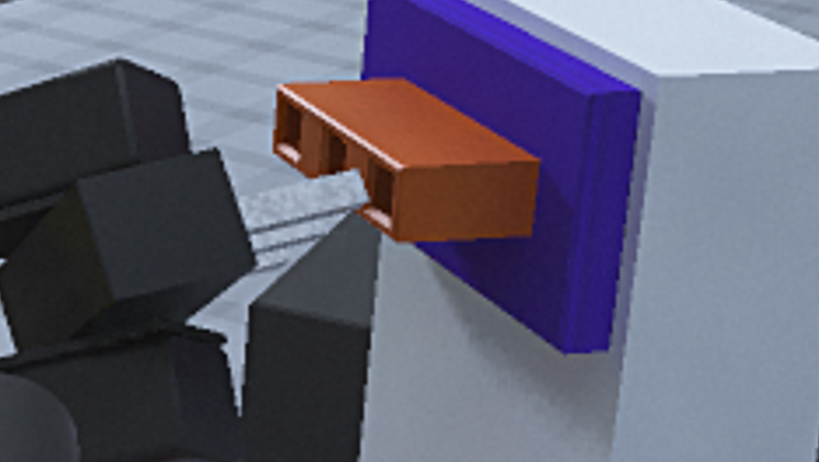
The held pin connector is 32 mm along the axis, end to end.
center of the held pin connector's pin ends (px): (317, 220)
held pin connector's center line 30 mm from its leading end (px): (66, 281)
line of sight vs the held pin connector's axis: 66°
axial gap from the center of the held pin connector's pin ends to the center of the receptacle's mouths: 0.010 m
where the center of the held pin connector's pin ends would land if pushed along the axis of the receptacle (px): (398, 215)
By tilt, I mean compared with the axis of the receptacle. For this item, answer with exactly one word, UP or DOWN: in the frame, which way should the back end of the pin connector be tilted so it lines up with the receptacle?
UP
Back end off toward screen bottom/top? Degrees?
Toward screen bottom, 10°
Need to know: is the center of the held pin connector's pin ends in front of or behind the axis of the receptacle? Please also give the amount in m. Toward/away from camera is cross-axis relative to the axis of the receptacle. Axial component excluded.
in front, 0.015 m
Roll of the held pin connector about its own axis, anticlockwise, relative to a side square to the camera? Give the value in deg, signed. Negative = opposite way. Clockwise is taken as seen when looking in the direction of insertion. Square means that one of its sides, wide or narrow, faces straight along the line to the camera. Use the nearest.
11
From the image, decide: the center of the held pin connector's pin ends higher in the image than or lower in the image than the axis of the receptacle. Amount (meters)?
lower, 0.007 m
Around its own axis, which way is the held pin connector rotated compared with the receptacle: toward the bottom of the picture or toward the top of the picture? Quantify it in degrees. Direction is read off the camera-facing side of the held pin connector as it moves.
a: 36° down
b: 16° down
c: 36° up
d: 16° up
c
